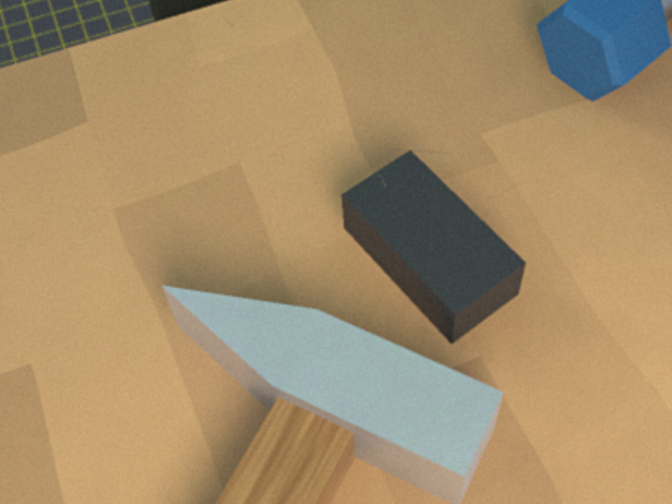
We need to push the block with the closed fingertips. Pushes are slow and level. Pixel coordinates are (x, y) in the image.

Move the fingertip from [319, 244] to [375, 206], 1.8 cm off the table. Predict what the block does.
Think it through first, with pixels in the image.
In the image, it goes mostly right.
The center of mass is at [430, 244]. Projected to the push's height, it's at [431, 234].
The push's line passes above the center of mass.
Pushing right, above the center of mass, turns it clockwise.
Answer: It slides, and turns clockwise by about 15° (seen from above).
